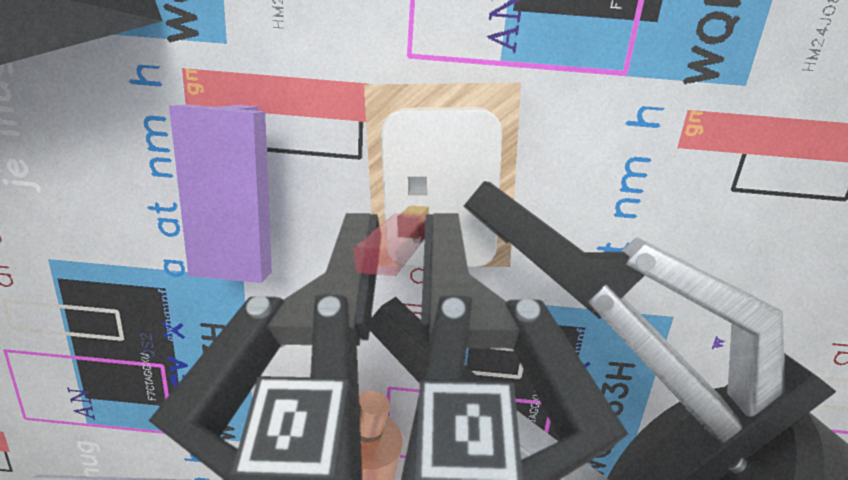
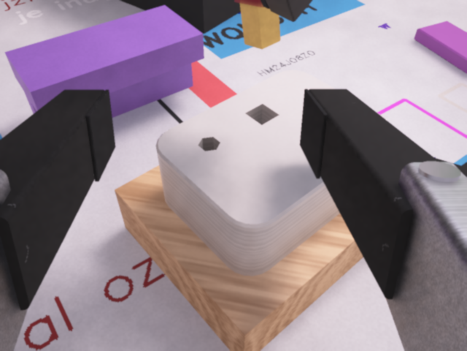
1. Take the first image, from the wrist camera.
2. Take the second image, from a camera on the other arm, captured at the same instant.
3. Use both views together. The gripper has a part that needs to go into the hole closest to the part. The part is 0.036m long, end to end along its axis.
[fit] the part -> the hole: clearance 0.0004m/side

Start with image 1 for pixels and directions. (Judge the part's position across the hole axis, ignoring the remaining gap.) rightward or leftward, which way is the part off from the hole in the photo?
rightward
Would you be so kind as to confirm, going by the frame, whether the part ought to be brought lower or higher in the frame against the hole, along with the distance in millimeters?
Higher, 3.4 mm
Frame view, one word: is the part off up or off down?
down
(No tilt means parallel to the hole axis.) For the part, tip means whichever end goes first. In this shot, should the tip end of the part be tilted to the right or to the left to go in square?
It should be tilted to the left.
